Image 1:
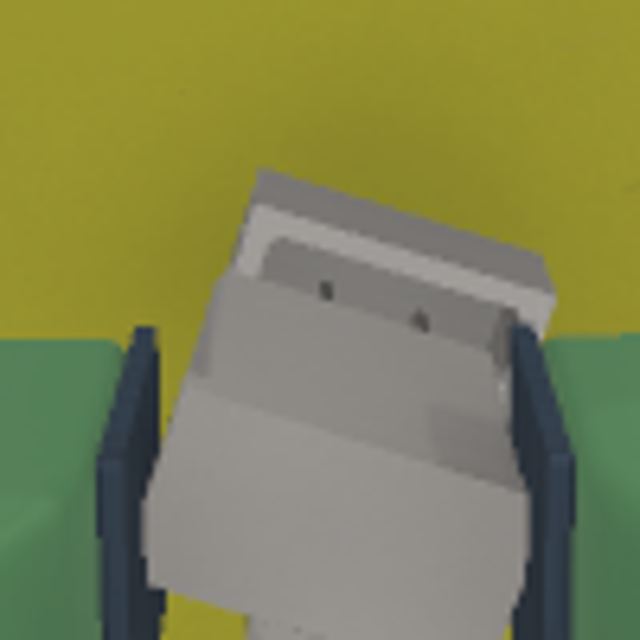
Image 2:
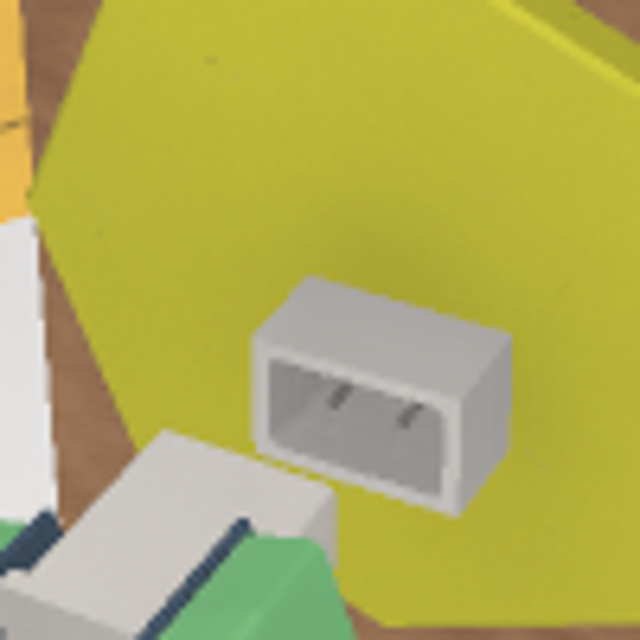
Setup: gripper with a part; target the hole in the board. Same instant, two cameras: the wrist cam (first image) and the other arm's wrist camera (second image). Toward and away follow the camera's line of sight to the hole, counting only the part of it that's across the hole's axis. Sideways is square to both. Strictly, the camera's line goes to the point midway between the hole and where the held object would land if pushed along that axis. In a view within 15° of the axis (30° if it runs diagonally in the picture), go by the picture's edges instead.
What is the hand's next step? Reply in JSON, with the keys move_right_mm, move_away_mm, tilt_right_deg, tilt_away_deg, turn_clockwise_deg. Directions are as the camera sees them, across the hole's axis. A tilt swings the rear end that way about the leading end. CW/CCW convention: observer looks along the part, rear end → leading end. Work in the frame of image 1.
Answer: {"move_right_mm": 2.3, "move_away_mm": 1.6, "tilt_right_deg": 0, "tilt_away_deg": 0, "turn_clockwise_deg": -1}

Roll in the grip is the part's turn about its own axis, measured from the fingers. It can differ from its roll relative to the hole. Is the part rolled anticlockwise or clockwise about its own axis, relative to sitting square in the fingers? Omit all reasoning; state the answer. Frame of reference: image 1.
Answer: Clockwise
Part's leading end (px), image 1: x=334, y=383
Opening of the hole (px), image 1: x=375, y=343
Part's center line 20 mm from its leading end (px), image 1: x=335, y=528
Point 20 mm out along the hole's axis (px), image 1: x=384, y=464
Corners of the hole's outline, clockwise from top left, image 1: x=271, y=233, x=526, y=312, x=477, y=450, x=225, y=374
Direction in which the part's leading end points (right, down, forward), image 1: [0.00, -0.26, 0.97]
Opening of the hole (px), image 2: x=354, y=427
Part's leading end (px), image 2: x=248, y=498
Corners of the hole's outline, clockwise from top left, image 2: x=267, y=356, x=444, y=410, x=442, y=499, x=269, y=444
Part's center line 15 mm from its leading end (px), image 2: x=146, y=616
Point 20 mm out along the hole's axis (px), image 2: x=229, y=577
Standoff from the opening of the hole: 12 mm
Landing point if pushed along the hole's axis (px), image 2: x=323, y=410
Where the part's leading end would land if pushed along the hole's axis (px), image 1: x=333, y=317

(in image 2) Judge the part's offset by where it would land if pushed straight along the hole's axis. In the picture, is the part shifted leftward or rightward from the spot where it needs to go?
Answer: It's shifted leftward.
